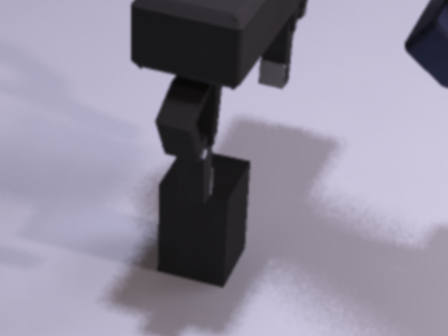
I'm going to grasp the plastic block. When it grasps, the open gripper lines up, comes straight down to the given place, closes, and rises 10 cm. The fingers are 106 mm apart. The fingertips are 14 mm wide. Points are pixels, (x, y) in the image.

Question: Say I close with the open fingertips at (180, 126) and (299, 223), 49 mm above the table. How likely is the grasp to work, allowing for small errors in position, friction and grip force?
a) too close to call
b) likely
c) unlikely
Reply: c
